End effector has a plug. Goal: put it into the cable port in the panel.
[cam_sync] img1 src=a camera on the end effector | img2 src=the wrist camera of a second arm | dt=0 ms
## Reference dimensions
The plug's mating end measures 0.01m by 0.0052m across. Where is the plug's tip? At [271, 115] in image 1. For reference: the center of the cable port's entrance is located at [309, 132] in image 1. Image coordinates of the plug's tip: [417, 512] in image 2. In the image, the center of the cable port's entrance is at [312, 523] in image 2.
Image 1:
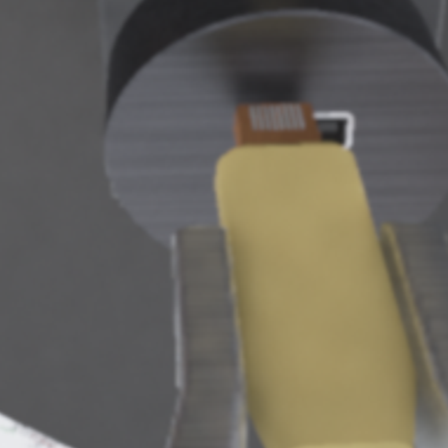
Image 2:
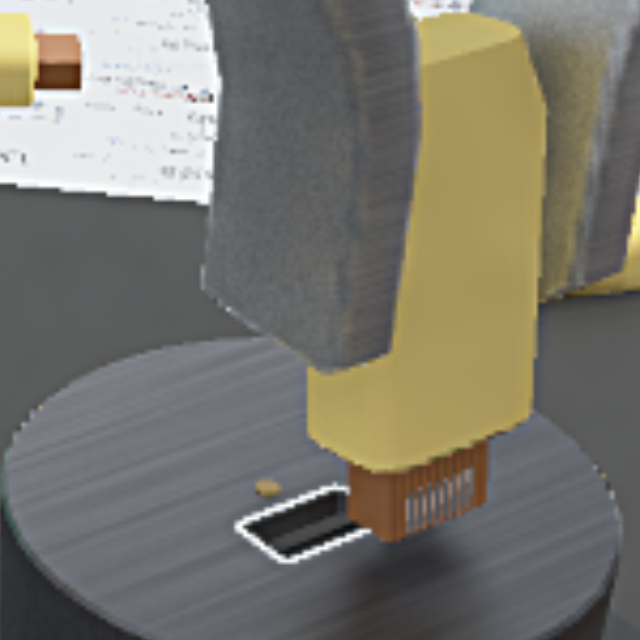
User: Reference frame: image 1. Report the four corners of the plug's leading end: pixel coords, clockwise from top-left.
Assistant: [235, 103], [311, 101], [307, 126], [233, 129]
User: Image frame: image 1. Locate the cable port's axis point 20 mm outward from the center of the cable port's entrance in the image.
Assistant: [341, 269]
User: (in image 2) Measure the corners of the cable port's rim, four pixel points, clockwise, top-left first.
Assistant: [239, 526], [338, 487], [385, 520], [285, 560]
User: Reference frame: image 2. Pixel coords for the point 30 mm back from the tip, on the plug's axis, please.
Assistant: [426, 151]
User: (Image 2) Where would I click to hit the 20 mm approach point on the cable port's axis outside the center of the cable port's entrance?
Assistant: [340, 302]
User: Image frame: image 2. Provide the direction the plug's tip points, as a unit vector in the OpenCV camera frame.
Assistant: [0.07, 0.86, 0.50]
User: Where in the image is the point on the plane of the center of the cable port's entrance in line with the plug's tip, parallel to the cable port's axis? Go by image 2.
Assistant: [413, 536]
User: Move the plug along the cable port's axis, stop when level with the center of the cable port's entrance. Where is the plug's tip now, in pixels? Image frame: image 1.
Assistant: [269, 102]
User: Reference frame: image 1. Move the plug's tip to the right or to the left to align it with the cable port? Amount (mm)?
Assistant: Right, 4 mm
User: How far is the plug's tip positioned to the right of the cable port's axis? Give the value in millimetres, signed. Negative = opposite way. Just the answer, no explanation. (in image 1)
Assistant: -4
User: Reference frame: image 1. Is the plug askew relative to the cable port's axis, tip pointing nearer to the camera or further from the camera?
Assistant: Nearer
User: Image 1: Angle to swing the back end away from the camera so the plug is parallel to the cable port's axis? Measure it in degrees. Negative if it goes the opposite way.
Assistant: -7.1
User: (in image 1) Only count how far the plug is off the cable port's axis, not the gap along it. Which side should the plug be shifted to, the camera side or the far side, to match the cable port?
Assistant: The far side, 7 mm.
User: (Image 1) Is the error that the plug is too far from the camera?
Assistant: No
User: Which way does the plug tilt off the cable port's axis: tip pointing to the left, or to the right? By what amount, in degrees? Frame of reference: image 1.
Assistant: Left, 0.9°
